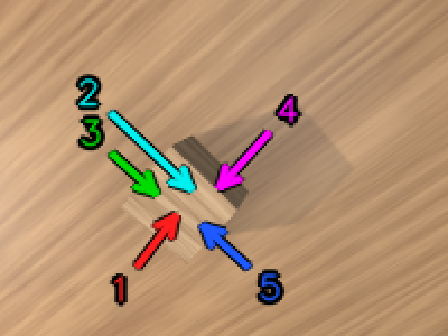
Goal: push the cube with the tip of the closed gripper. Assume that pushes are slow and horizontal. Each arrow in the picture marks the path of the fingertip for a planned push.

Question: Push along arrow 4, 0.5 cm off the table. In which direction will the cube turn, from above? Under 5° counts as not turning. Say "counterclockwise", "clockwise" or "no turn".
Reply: clockwise
